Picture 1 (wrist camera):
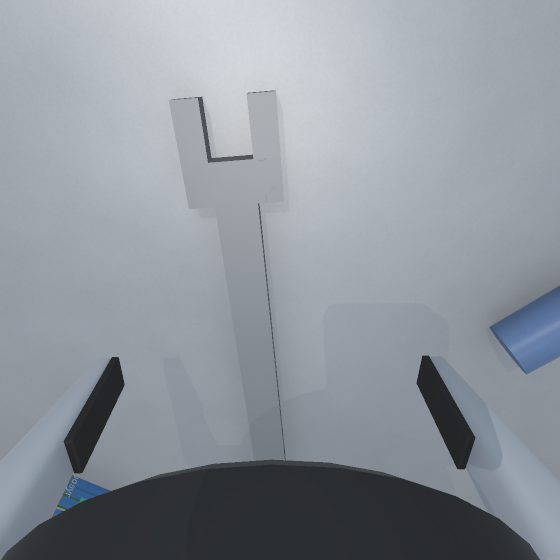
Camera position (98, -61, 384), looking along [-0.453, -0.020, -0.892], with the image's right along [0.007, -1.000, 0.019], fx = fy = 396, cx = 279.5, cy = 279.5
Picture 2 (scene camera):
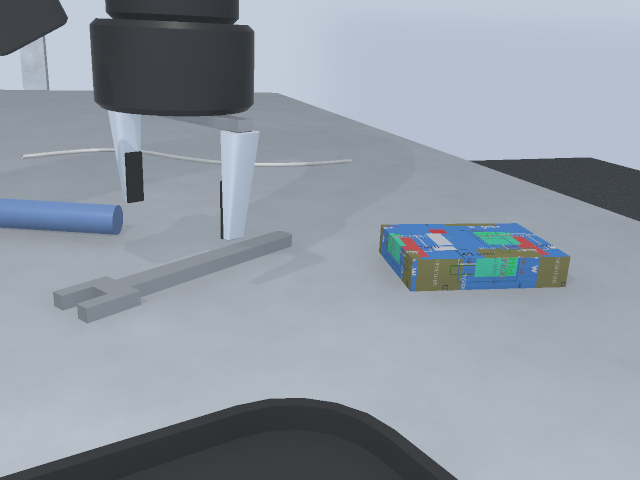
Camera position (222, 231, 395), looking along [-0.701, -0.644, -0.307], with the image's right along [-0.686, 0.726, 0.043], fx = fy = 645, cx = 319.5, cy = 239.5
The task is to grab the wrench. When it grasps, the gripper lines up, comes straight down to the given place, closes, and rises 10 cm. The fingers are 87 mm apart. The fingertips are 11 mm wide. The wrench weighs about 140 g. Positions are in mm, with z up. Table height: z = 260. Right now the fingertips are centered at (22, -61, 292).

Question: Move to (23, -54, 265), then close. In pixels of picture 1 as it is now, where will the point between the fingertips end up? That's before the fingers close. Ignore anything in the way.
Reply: (252, 317)

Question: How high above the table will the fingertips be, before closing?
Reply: 5 mm

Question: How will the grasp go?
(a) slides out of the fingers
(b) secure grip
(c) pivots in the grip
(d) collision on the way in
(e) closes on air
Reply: b
